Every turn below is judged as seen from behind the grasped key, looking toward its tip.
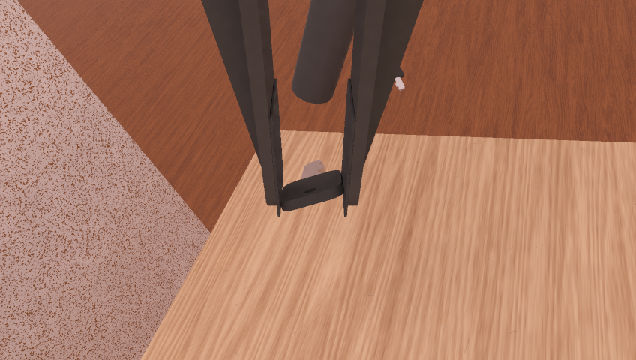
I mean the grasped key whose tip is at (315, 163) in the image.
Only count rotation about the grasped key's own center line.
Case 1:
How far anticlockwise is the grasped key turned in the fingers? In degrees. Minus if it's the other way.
17.5
